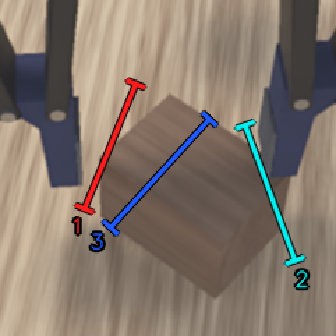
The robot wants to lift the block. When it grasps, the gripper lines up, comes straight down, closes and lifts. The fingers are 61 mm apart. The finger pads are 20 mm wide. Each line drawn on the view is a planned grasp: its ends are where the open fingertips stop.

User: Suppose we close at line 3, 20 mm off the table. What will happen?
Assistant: It's held firmly, and lifts cleanly.
